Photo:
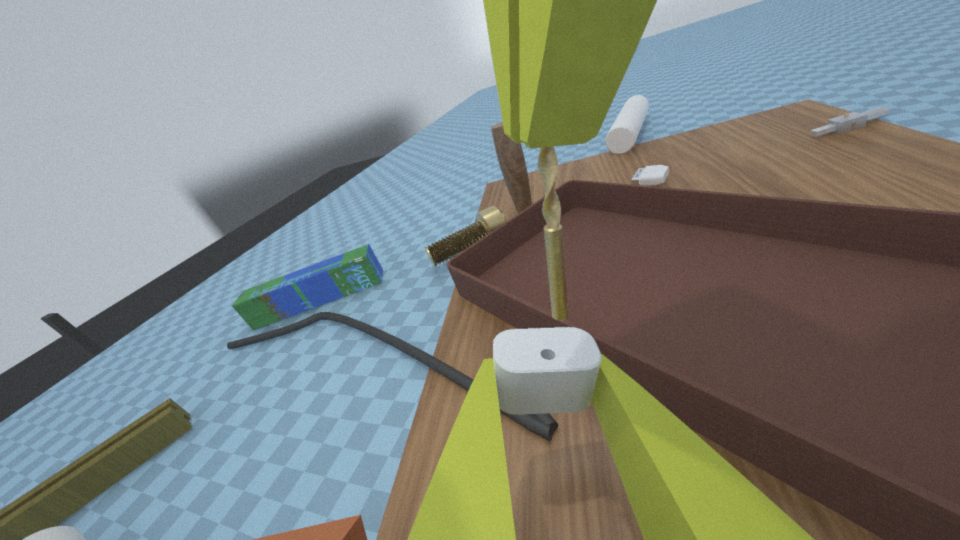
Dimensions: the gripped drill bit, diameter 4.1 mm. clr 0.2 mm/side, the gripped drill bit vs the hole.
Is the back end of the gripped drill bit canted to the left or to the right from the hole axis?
Left
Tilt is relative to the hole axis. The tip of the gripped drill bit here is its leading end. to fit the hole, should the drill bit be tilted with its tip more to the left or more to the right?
left
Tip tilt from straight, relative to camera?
3° away from the camera.
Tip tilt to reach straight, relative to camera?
3° toward the camera.
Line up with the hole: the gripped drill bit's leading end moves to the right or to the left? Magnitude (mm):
1.9 mm left
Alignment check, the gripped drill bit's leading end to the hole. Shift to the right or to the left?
Left
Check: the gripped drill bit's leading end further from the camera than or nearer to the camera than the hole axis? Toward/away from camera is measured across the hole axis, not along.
Nearer
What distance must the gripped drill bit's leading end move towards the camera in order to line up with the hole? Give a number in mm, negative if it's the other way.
-2.4
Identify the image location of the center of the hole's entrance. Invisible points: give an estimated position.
(547, 354)
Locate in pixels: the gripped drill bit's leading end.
(560, 316)
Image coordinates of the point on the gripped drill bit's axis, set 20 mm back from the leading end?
(554, 249)
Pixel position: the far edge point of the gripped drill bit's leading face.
(560, 312)
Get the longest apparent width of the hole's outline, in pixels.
15
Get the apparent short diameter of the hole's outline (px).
11
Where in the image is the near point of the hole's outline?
(547, 359)
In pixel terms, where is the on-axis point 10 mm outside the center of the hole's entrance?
(551, 328)
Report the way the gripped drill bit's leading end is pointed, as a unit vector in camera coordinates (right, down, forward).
[0.18, 0.83, 0.53]
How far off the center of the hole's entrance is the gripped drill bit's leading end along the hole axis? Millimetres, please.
16.4 mm
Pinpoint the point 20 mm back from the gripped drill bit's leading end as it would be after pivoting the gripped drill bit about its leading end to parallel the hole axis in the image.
(569, 248)
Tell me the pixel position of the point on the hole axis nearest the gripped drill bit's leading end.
(553, 309)
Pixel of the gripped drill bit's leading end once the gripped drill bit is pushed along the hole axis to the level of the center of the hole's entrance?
(553, 361)
